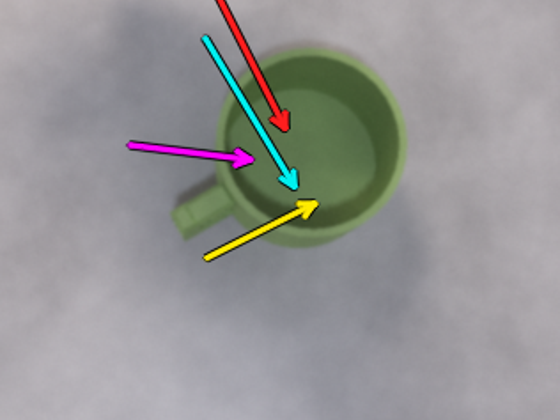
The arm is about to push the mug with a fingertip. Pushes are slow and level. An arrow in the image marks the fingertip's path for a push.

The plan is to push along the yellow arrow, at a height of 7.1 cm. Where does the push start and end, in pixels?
From (206, 258) to (314, 203)

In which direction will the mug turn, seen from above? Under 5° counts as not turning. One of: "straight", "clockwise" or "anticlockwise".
anticlockwise
